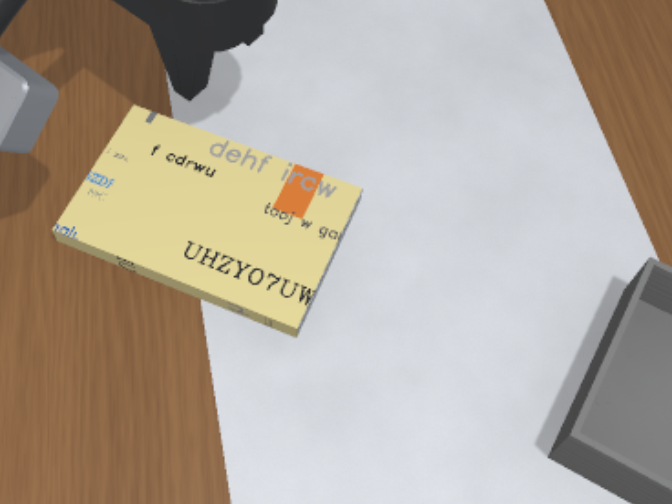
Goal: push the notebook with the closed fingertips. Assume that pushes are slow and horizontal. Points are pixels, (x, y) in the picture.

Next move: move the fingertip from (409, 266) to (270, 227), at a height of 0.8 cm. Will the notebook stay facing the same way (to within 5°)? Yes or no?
Yes
